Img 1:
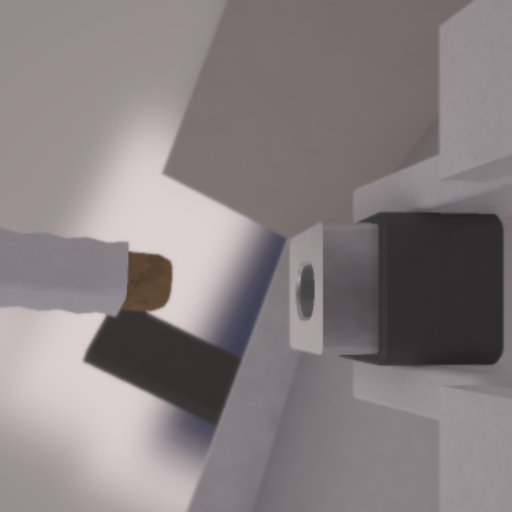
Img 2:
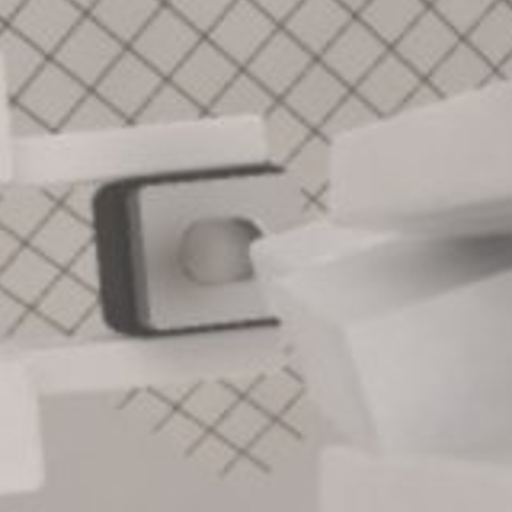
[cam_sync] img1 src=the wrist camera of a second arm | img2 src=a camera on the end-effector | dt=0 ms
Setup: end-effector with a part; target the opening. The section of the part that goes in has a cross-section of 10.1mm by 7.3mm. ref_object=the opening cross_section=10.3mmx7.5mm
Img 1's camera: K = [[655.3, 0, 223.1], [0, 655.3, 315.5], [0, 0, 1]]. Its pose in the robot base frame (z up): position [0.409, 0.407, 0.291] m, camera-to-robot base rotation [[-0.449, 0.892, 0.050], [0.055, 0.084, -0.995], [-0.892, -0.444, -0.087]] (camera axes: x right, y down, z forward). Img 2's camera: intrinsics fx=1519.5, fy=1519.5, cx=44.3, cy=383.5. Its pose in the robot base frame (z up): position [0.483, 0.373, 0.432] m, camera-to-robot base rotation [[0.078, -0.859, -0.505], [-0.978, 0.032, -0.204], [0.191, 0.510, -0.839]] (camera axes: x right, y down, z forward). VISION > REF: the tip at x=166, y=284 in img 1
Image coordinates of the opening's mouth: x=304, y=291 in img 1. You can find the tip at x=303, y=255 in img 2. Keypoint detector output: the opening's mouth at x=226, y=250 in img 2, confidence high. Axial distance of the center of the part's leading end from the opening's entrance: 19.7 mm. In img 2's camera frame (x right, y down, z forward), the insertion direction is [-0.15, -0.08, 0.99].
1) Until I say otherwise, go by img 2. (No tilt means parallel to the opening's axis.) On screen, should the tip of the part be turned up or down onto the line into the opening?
down
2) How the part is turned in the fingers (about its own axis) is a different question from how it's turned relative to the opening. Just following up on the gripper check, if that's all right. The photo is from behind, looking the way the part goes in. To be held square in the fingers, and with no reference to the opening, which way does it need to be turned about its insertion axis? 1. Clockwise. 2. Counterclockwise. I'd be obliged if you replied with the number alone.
1
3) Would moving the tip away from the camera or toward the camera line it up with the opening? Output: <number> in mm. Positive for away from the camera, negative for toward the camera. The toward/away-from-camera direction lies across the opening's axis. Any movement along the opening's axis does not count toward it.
-3.1
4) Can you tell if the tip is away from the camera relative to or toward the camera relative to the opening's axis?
Away
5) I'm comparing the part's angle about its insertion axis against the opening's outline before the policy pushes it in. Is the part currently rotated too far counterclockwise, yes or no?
Yes.
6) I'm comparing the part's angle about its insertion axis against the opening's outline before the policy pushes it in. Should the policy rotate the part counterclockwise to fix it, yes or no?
No.
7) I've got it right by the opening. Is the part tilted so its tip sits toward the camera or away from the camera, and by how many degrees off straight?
Tip away from the camera, 9°
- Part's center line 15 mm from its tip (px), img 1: x=59, y=274
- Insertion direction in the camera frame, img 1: [0.99, 0.00, 0.11]
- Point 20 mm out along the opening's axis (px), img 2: x=276, y=249
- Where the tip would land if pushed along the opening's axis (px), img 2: x=251, y=256
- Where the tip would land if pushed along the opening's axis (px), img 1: x=299, y=285
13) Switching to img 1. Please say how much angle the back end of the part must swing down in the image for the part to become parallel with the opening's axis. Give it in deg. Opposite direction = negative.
5
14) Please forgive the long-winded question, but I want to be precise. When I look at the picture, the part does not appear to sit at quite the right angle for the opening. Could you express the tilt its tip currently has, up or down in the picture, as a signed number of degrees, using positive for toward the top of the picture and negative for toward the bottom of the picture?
-5°
